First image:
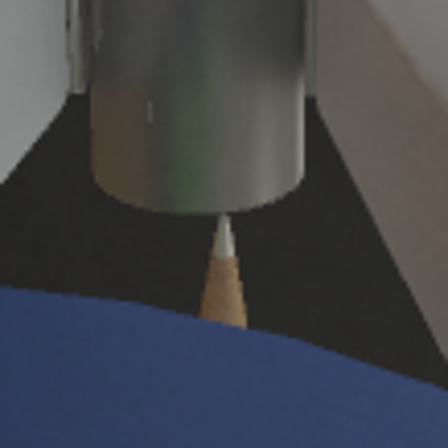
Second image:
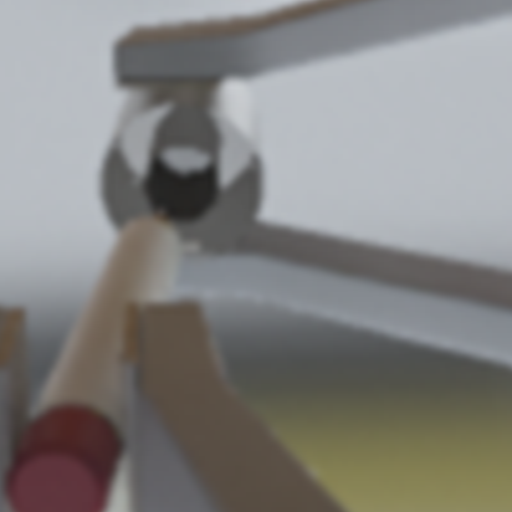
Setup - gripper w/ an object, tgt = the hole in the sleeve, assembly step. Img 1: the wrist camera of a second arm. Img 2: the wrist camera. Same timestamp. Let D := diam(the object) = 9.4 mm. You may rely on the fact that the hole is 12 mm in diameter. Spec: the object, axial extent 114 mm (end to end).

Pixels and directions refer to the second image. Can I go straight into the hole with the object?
No. Swing the object's rear end 2 deg right, pivoting on its leading end. Shift the object 2.9 mm right and 2.9 mm toward the top of the picture. Then slide it straight in.
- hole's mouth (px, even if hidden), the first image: (198, 169)
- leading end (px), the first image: (224, 216)
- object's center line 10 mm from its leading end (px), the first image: (223, 281)
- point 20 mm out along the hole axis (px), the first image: (202, 307)
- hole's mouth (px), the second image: (181, 185)
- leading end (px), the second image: (161, 216)
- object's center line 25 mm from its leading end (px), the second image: (146, 255)
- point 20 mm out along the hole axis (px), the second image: (178, 217)
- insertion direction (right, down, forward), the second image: [0.01, -0.12, 0.99]
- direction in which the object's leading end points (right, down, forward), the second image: [0.06, -0.09, 0.99]
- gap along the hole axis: 8.0 mm
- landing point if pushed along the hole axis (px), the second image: (163, 203)
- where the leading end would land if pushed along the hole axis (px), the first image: (223, 159)
